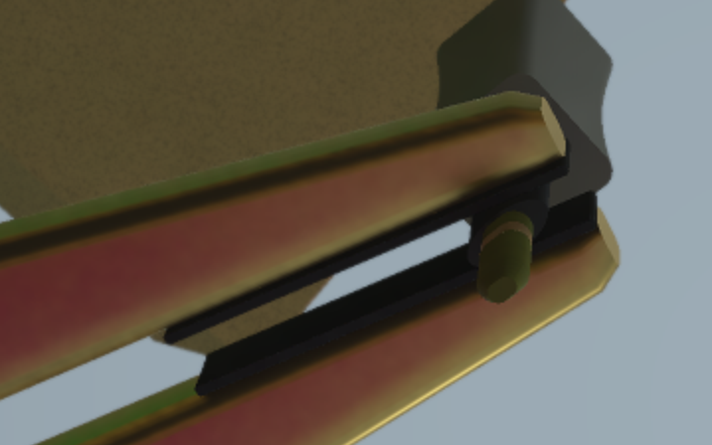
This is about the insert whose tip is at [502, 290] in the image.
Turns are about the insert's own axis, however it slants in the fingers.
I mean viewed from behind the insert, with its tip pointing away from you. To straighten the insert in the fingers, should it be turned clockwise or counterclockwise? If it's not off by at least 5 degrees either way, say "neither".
Counterclockwise
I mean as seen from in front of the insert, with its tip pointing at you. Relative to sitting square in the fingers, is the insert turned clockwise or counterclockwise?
Counterclockwise
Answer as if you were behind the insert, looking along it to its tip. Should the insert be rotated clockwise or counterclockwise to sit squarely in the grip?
Counterclockwise
